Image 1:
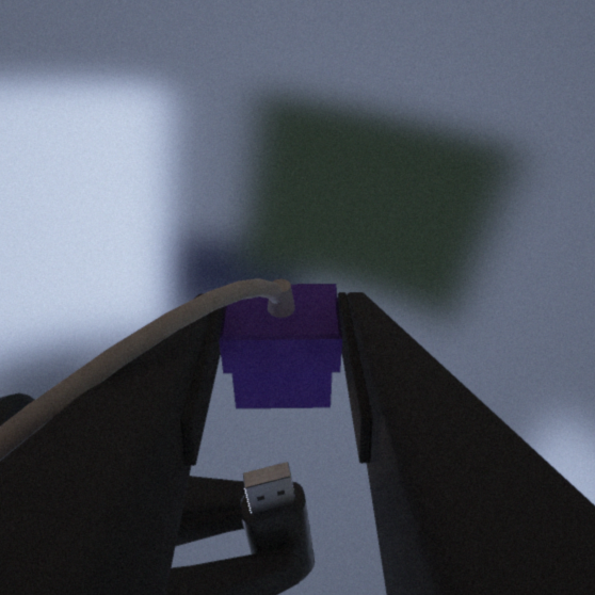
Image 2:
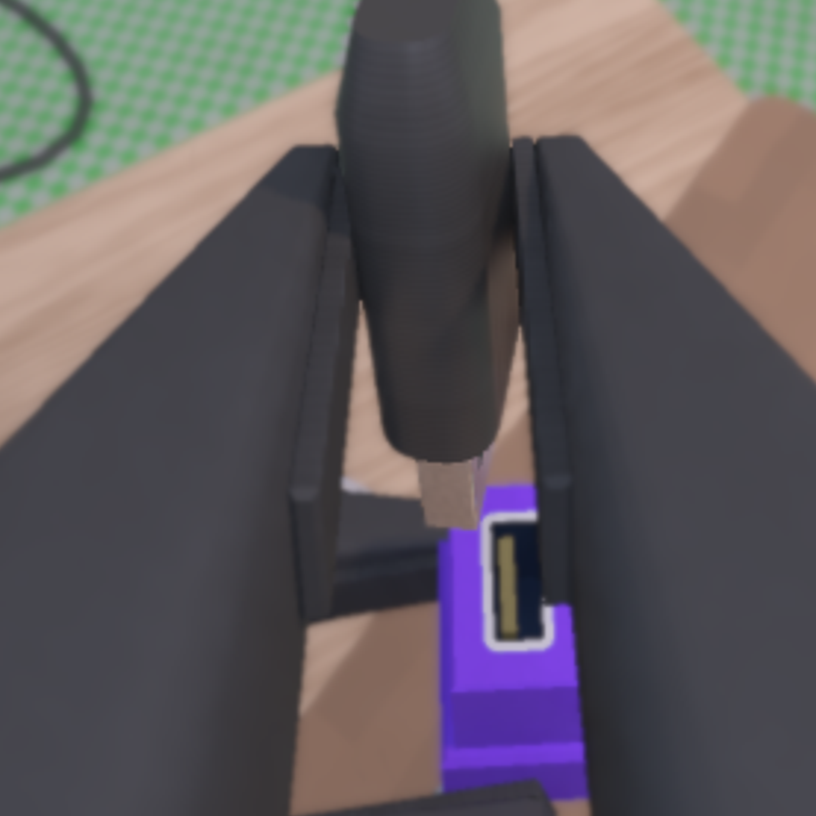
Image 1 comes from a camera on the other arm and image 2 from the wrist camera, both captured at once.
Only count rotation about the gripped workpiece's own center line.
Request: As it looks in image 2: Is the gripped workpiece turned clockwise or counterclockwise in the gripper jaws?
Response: clockwise

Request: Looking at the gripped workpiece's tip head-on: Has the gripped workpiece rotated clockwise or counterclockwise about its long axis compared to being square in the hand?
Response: counterclockwise

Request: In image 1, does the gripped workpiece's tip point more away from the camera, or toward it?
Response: toward
